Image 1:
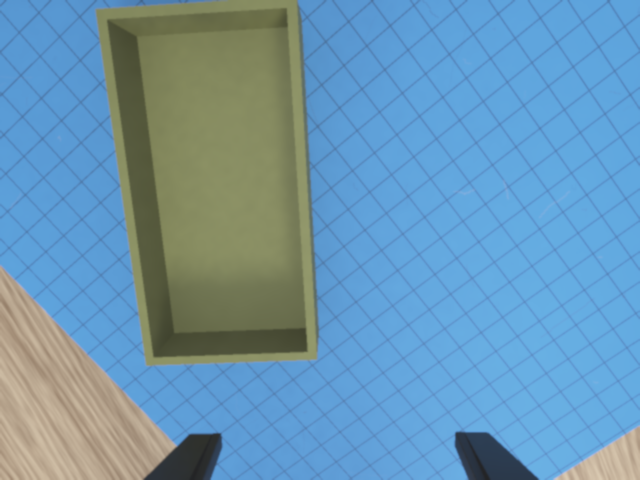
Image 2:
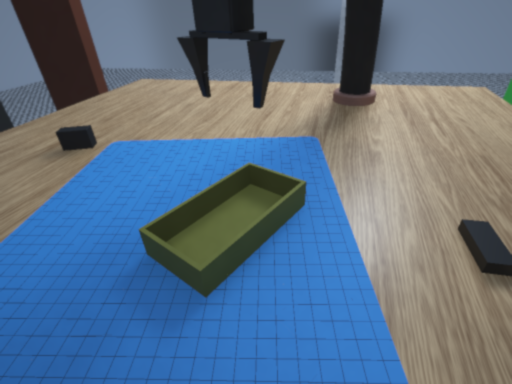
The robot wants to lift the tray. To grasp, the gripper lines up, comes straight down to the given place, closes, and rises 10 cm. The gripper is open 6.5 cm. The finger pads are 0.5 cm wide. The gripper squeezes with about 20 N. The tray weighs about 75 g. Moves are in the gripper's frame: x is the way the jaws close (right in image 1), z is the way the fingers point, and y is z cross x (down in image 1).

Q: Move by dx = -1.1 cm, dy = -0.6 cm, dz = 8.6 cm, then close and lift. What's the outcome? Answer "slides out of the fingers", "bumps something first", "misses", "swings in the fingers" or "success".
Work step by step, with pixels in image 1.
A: Open fingertips: [241, 309] and [380, 307]
Their height above the table: 1.8 cm
Way in: clear.
The fingers overlap it by 1.2 cm from their tips.
Width at the pads: 0.3 cm
Once gripped, the pads press on it head-on.
Weight: about 75 g
Center of mass: [225, 192], 6.7 cm horizontally from the middle of where it's gripped
The pads can hold that.
Answer: success
